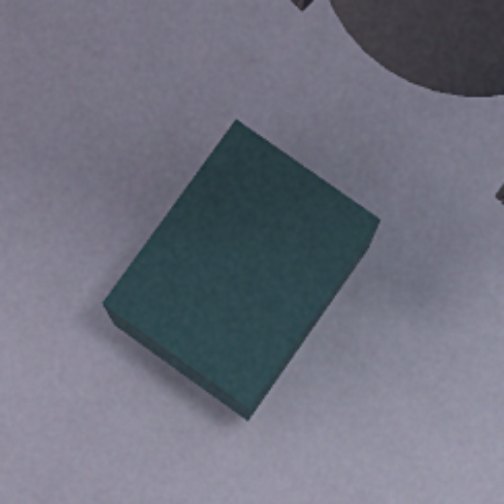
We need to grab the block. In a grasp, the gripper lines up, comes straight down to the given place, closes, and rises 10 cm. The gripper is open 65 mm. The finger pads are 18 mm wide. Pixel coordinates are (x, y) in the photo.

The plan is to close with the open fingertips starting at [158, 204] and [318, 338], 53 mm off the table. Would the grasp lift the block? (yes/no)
yes
